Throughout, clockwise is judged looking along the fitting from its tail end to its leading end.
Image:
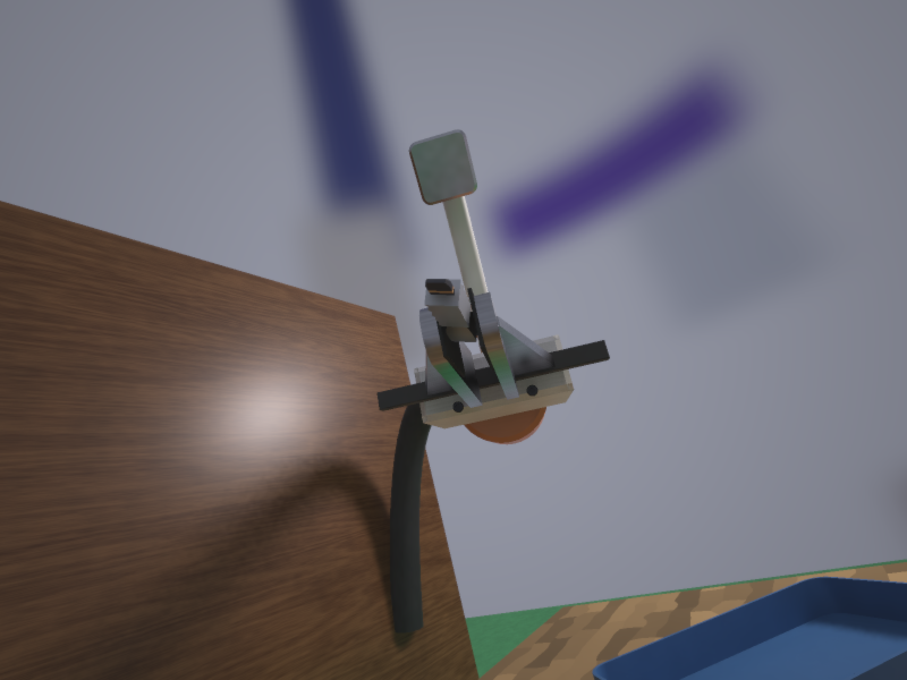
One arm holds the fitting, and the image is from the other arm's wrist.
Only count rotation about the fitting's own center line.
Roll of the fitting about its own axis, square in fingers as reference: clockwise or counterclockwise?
Counterclockwise
